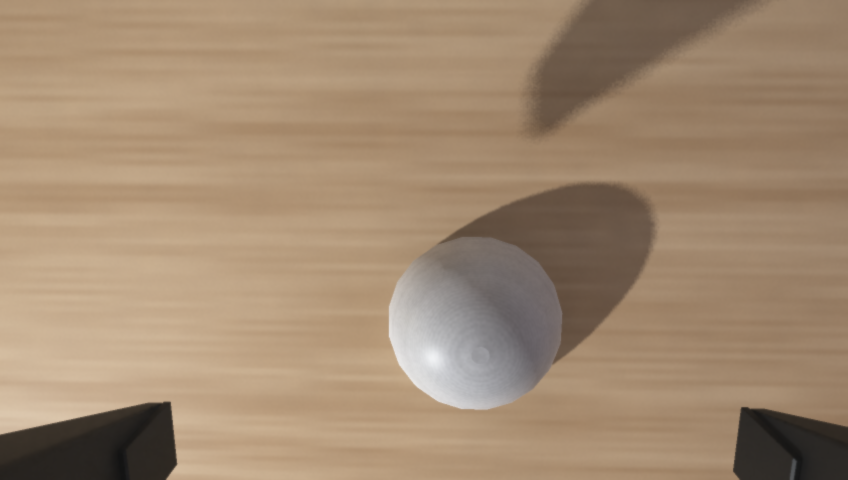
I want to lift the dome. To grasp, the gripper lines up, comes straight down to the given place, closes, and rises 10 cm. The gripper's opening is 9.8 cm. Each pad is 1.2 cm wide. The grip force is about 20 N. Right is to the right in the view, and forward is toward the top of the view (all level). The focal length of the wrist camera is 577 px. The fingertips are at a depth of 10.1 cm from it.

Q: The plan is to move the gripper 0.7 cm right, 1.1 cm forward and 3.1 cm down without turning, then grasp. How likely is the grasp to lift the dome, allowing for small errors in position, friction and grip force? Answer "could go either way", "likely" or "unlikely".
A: could go either way
